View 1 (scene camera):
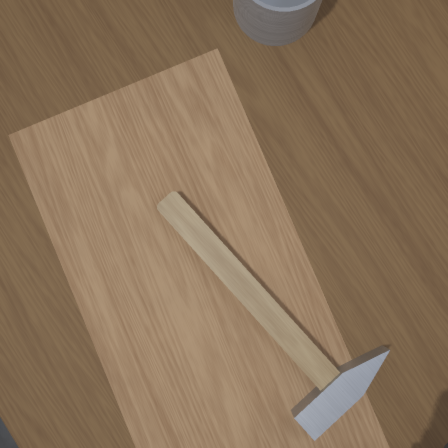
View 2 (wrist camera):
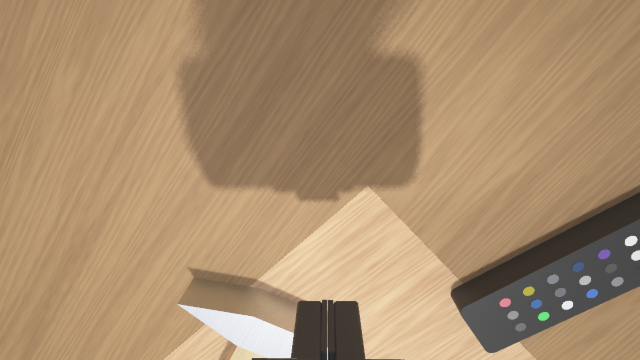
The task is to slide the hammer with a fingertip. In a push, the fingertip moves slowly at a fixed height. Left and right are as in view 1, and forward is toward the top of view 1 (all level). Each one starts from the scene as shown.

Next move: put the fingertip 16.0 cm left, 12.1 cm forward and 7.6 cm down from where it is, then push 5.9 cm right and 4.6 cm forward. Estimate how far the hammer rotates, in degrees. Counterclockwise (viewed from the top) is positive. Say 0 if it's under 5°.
-30

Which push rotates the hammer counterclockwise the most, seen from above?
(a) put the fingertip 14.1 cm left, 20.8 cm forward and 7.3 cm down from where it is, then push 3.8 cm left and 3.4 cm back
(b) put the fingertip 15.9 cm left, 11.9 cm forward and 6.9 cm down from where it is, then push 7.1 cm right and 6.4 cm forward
(a)

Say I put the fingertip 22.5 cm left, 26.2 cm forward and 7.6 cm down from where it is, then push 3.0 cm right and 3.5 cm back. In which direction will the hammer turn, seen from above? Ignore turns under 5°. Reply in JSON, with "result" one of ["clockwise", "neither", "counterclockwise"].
{"result": "neither"}

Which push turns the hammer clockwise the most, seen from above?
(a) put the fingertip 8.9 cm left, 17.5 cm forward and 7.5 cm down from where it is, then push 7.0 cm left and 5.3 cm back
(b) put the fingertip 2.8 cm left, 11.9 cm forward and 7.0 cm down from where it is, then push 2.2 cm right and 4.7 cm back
(b)
